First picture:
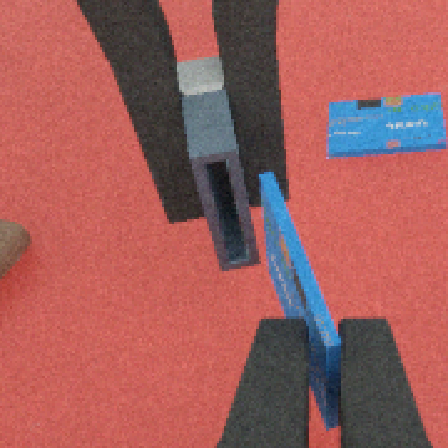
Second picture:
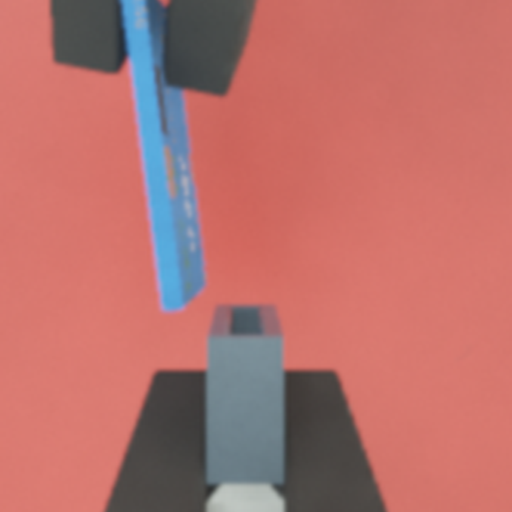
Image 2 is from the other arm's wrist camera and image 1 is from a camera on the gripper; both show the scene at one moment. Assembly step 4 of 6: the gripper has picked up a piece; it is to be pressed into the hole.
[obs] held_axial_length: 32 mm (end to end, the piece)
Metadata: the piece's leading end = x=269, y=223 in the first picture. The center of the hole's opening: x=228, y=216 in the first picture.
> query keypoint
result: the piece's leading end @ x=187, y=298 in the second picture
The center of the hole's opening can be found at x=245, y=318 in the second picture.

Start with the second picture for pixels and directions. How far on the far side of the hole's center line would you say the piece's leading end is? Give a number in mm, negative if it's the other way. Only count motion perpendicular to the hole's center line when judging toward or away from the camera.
+1.5

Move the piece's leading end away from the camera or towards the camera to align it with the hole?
towards

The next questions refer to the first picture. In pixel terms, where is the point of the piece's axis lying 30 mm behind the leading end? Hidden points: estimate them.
x=328, y=378

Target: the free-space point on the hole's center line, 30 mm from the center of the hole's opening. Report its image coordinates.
x=256, y=377

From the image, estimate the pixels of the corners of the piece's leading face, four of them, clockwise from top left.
x=258, y=173, x=271, y=170, x=279, y=265, x=267, y=268

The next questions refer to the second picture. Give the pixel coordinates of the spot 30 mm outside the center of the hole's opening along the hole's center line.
x=245, y=32

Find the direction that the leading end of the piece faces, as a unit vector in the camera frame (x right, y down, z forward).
[0.12, 0.99, 0.08]

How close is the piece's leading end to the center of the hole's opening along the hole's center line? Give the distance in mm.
2.0 mm

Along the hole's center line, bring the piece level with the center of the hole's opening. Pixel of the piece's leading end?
x=187, y=316

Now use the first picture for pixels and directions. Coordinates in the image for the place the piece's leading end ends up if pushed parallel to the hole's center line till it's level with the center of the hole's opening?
x=267, y=213
